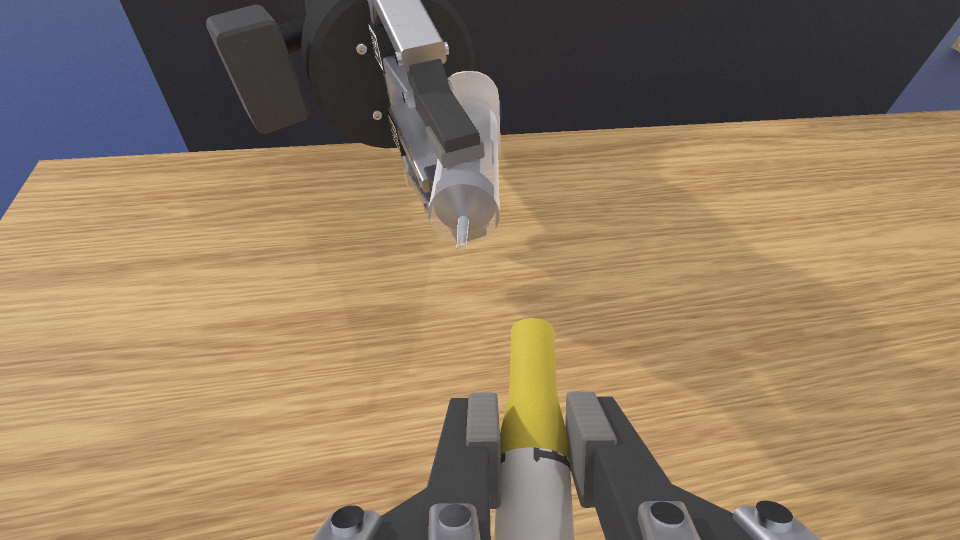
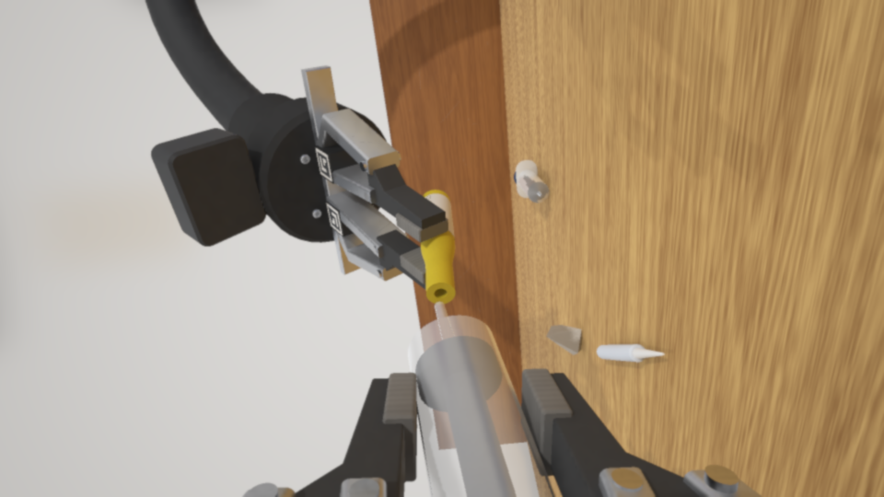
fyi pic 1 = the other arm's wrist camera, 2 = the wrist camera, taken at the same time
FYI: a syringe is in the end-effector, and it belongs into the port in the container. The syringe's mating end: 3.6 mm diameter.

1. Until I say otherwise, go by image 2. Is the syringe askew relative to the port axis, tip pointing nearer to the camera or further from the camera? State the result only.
further
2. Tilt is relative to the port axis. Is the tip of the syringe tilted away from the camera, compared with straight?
Yes
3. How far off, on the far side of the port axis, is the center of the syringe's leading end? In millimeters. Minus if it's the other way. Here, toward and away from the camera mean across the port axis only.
-22
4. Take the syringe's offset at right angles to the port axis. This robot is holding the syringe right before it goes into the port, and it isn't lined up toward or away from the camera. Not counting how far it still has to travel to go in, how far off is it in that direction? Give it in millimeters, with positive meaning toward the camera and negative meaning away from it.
+22 mm
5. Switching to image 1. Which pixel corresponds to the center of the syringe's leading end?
[461, 248]
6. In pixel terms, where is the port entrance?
[532, 331]
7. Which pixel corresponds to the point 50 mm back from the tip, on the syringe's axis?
[467, 170]
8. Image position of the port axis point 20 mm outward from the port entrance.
[532, 274]
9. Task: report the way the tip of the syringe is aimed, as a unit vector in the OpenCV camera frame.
[-0.01, 0.63, -0.78]
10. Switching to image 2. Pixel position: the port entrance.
[440, 293]
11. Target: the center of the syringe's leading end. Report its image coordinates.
[439, 305]
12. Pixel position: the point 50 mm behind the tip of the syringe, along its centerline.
[480, 455]
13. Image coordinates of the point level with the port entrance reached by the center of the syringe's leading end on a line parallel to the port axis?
[436, 249]
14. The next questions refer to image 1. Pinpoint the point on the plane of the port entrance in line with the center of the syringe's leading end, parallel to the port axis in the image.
[451, 325]
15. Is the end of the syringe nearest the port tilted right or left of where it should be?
right
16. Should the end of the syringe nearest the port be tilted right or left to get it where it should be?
left
